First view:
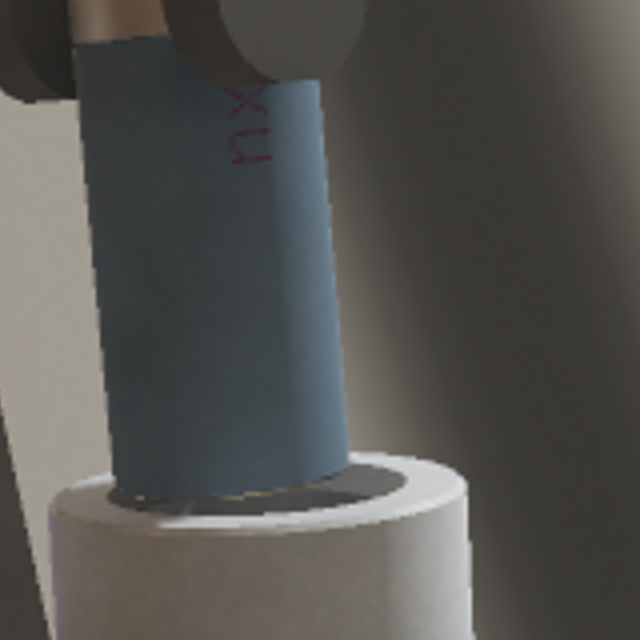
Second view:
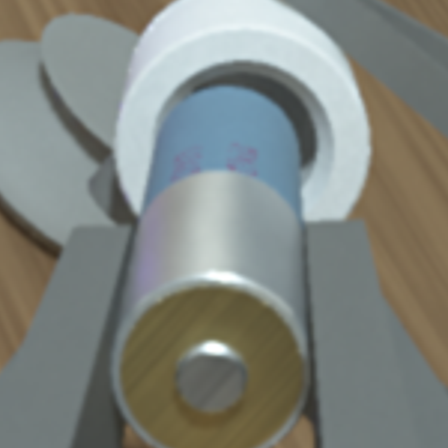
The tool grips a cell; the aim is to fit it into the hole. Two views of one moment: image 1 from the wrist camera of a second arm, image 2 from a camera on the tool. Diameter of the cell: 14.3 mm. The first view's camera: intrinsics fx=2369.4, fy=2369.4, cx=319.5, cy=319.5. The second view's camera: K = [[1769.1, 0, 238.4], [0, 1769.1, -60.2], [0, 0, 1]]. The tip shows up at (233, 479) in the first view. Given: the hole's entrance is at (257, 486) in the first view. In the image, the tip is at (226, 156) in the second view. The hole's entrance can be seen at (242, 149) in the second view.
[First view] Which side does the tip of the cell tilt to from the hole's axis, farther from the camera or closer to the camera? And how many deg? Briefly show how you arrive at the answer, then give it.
If it were straight, the cell would be seen about 80° from end-on
It's seen about 80° from end-on
Its tail end leans 80 - 80 = 0°
So: 0°
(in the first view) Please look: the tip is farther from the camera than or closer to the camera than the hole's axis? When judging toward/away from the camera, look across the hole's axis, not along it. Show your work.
The first view: tip at (233, 479), hole at (257, 486)
The second view: tip at (226, 156), hole at (242, 149)
Let g be the gap along the axis, d the offset away from the first view's camera, and s the offset to the right in the first view
s ≈ -1.4 mm
In the first view it looks 0.5 mm out along the axis: 0.98 g + 0.18 d = 0.5
In the second view it looks -1.6 mm across the axis (right is positive): -0.75 d + 0.66 s = -1.6
Solving: g = 0.3 mm, d = 0.9 mm
So: farther
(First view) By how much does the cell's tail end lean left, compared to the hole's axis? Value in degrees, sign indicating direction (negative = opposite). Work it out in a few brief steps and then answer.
Tip at (233, 479)
20 mm back along its center line: (202, 146)
If it were straight, that would be at (214, 146)
The difference has a component of 12.0 px left
At about 16.9 px/mm, that's 12.0 / 16.9 = 0.7 mm
Its tail end leans asin(0.7 / 20) = 2° that way, so its tip points right
So: +2
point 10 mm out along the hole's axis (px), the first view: (248, 320)
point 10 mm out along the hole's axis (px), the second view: (244, 179)
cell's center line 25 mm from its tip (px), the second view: (220, 246)
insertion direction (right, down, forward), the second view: [-0.01, -0.16, 0.99]
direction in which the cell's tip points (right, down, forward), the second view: [0.01, -0.18, 0.98]
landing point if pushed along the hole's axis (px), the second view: (226, 155)
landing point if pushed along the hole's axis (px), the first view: (233, 485)
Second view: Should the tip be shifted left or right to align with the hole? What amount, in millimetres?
1.6 mm right
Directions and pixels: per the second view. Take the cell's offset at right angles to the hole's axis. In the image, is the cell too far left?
Yes
